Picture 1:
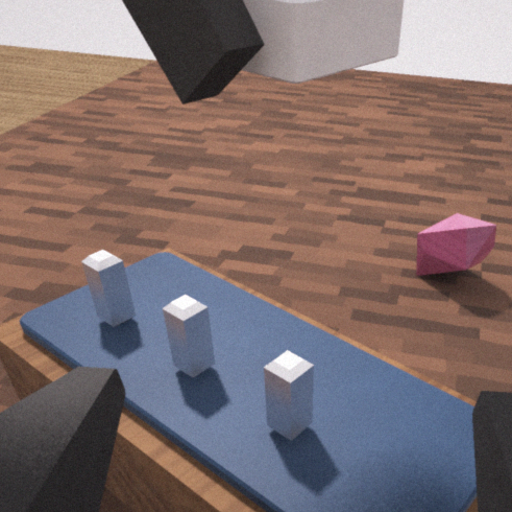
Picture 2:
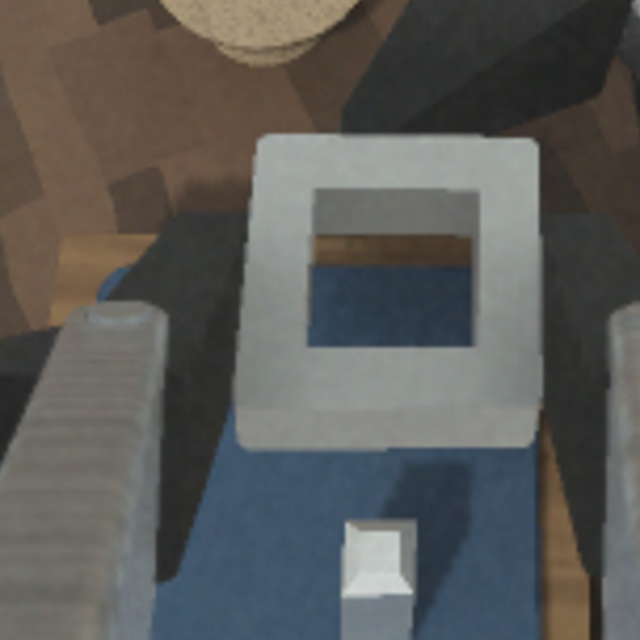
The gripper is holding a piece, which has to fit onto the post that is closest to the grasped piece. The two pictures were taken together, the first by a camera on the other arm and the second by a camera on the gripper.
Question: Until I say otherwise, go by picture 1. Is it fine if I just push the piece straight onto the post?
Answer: Yes. It's lined up and straight, so slide it straight on.
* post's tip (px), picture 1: (288,360)
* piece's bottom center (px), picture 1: (287,54)
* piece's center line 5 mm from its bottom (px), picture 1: (287,16)
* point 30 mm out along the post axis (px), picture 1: (286,245)
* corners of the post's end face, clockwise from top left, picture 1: (274,360), (287,351), (302,359), (289,369)
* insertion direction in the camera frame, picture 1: [-0.04, 0.75, 0.66]
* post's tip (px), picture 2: (379,552)
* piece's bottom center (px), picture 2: (392,309)
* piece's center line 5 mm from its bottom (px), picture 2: (393,285)
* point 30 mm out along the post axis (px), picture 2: (384,456)
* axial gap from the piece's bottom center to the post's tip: 63.9 mm
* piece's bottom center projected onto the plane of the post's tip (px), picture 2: (380,544)
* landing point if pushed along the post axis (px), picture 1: (291,361)
